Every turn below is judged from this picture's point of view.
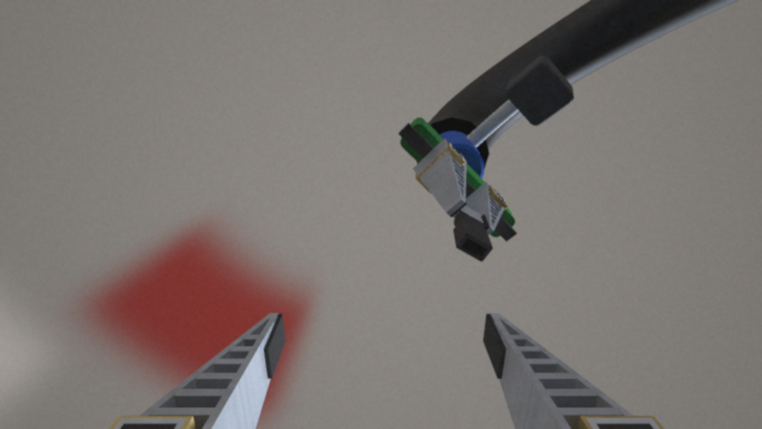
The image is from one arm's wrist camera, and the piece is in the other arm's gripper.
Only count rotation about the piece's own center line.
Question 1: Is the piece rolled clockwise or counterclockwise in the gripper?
Counterclockwise

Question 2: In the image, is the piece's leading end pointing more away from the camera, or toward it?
Toward

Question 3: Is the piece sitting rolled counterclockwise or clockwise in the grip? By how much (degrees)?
15 deg counterclockwise
